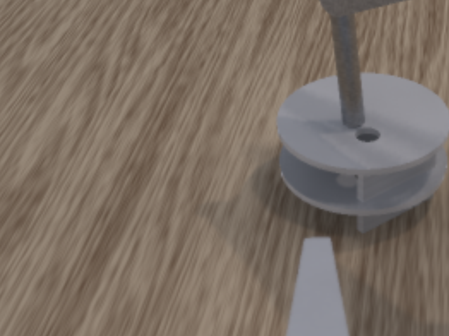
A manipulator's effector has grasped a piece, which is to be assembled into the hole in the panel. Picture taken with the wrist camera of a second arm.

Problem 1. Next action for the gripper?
Tilt the piece's rear end 5.8° to the right and 7.6° nearer to the camera, pivoting on its leading end. Shift the piece 5 mm to the right and 5 mm nearer to the camera. Then slide it straight in.
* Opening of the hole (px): [367, 134]
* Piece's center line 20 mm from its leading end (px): [347, 67]
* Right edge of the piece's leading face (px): [362, 123]
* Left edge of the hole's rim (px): [355, 134]
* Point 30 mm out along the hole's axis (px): [368, 53]
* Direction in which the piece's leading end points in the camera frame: [0.11, 0.83, 0.55]
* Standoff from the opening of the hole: 1 mm
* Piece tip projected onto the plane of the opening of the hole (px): [354, 125]
